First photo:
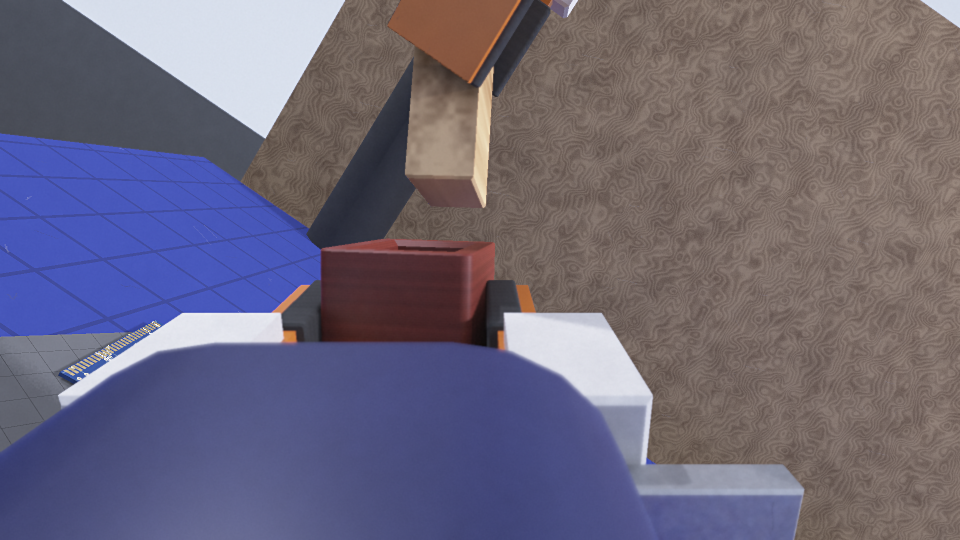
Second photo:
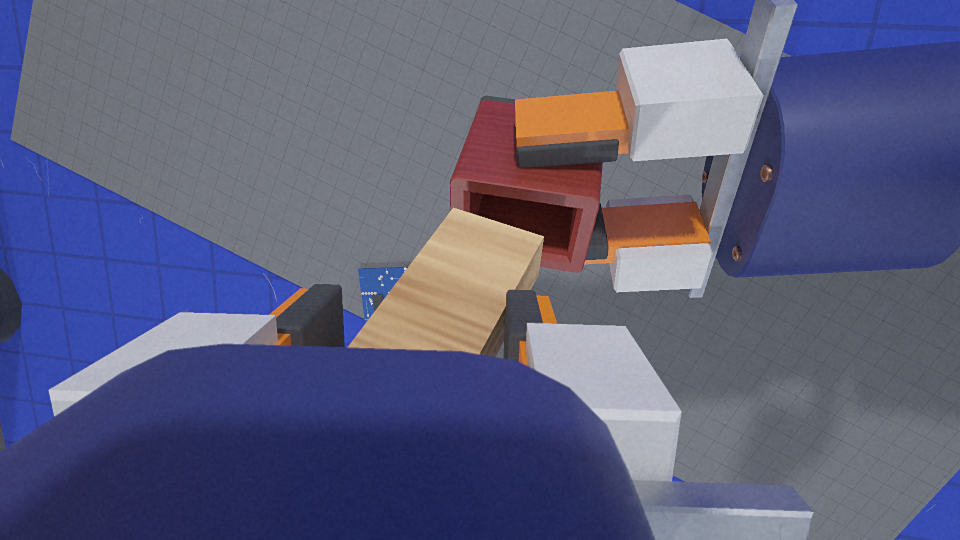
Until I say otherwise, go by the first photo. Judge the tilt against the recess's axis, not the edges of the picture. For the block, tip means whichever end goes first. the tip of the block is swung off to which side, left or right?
left

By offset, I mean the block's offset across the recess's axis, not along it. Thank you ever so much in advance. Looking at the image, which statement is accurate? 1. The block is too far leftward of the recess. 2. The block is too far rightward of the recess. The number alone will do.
2

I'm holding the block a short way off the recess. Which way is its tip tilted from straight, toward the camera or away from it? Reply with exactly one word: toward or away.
toward

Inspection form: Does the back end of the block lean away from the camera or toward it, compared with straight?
The back end leans 13° away from the camera.

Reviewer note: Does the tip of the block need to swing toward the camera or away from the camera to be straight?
The tip needs to swing 13° away from the camera.

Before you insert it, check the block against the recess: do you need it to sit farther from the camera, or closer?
Closer

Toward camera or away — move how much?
3.7 mm toward the camera.
